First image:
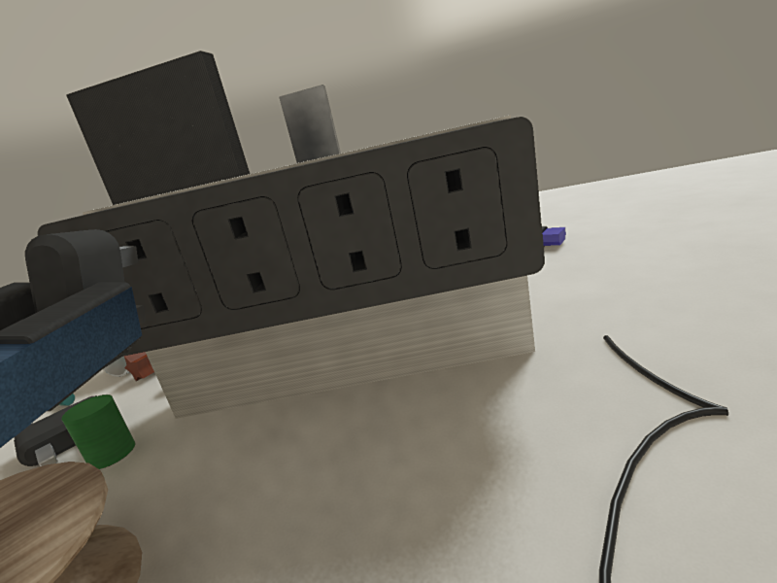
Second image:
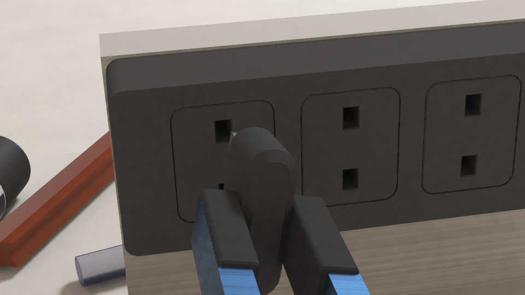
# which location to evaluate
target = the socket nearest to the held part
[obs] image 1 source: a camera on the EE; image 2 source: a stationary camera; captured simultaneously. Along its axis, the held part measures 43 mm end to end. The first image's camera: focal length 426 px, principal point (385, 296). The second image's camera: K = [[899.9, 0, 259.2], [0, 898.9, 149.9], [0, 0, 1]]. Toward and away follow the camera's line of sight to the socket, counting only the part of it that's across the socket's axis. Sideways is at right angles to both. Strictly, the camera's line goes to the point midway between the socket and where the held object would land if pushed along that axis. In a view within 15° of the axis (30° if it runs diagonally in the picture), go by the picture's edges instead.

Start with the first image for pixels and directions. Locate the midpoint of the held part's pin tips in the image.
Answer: (136, 284)

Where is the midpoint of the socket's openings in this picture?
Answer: (147, 277)

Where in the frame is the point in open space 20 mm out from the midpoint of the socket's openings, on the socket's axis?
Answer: (117, 294)

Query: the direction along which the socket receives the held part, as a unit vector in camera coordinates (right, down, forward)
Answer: [0.00, -0.34, 0.94]

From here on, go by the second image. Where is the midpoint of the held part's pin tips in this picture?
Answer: (230, 175)

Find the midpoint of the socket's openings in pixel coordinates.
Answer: (225, 163)

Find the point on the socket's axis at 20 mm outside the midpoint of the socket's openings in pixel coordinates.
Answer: (234, 191)

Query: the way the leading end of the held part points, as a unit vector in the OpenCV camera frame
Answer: [-0.25, -0.30, 0.92]

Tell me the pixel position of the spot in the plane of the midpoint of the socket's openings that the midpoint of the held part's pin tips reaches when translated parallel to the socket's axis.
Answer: (226, 163)

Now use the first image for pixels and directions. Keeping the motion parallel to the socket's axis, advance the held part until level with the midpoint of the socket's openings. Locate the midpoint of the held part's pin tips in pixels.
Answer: (148, 277)

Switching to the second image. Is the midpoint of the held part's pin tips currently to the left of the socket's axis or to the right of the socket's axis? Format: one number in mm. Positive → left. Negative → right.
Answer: -0.3

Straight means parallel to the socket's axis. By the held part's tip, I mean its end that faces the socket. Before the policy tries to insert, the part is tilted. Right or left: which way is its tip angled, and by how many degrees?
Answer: Left, 6 degrees

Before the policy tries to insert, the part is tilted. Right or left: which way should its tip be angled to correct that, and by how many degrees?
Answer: Right, 6 degrees

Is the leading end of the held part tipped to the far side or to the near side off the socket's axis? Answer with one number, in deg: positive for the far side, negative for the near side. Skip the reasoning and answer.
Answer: 5

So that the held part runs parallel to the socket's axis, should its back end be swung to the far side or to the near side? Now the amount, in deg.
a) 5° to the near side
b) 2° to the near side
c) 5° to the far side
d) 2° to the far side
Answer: c

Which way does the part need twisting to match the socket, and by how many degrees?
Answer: Counterclockwise, 12°

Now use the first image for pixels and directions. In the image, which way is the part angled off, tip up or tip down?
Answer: Tip down
